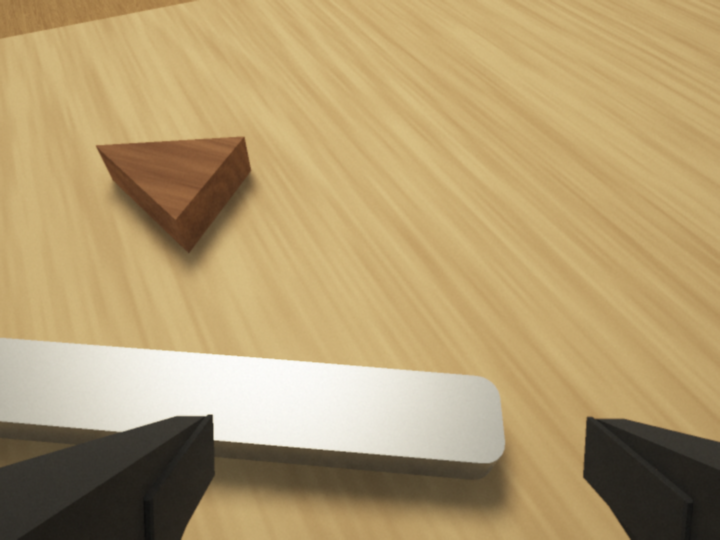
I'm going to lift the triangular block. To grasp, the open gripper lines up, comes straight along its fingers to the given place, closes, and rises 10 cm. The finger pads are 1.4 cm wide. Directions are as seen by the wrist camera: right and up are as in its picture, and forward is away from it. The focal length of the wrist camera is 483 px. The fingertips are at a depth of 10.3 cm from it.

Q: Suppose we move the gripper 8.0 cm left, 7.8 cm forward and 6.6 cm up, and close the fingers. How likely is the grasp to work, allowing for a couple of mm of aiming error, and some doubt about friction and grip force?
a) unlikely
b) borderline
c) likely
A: a
